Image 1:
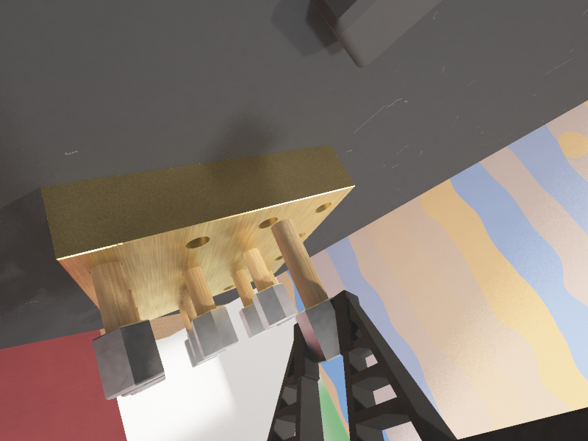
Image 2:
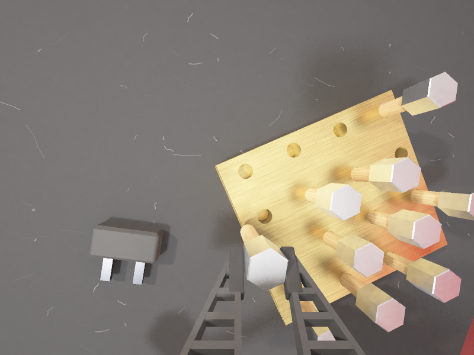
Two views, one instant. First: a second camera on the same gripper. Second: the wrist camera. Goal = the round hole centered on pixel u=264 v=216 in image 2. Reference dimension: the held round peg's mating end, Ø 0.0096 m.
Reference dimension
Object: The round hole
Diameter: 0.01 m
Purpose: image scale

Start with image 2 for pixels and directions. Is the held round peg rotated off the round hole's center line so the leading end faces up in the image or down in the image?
Up
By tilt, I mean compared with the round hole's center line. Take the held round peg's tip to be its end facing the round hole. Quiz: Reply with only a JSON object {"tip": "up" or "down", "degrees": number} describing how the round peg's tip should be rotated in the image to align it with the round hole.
{"tip": "down", "degrees": 3}
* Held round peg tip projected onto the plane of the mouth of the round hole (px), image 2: (245, 228)
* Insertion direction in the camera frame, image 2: [-0.10, -0.04, 0.99]
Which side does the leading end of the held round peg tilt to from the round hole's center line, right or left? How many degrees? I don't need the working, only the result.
0 deg
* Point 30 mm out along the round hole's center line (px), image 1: (295, 281)
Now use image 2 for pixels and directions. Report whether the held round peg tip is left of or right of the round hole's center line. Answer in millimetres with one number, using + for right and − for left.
-12.9
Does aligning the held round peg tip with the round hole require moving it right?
Yes
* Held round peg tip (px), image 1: (281, 224)
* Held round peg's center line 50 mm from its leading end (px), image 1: (335, 344)
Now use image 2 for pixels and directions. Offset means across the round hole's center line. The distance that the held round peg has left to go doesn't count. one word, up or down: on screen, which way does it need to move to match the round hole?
up
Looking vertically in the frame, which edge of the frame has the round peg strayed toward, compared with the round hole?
The bottom edge
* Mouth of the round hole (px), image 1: (267, 223)
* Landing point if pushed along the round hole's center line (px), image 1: (273, 208)
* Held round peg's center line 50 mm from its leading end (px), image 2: (266, 267)
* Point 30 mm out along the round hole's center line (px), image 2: (277, 226)
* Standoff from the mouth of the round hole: 8.3 mm
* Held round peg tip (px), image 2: (247, 231)
